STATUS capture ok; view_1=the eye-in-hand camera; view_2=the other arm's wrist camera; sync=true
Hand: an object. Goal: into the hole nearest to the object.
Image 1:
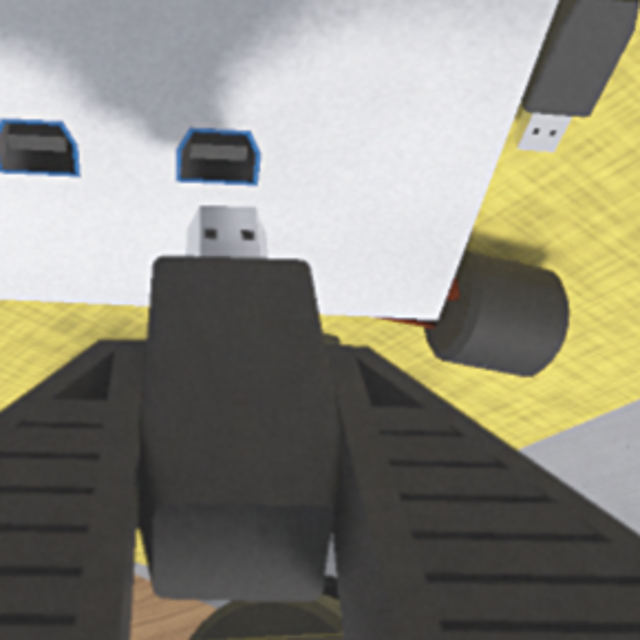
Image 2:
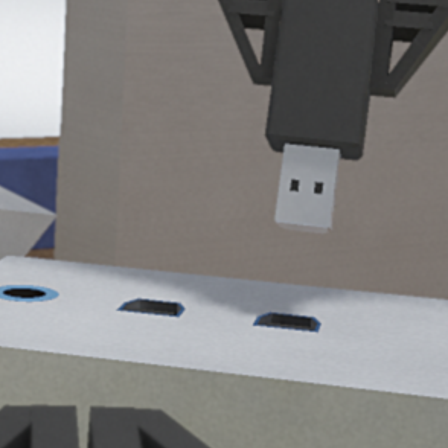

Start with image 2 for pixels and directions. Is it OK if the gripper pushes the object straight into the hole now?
No. Swing the object's tail end 3° left and 19° closer to the camera, pivoting on its tip. Shift the object 1 mm left and 3 mm closer to the camera. Then guide it straight in.
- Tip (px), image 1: (225, 235)
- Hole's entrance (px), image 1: (218, 157)
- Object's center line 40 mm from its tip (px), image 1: (241, 553)
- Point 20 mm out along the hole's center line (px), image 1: (213, 302)
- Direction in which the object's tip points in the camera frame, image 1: [-0.02, -0.50, 0.87]
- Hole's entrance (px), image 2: (288, 321)
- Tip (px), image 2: (303, 228)
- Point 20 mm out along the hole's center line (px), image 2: (297, 189)
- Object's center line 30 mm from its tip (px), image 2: (328, 34)
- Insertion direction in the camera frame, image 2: [-0.04, 0.98, 0.18]
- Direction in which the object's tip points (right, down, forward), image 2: [-0.15, 0.98, -0.13]
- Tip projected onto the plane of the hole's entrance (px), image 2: (296, 317)
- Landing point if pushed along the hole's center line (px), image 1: (228, 139)
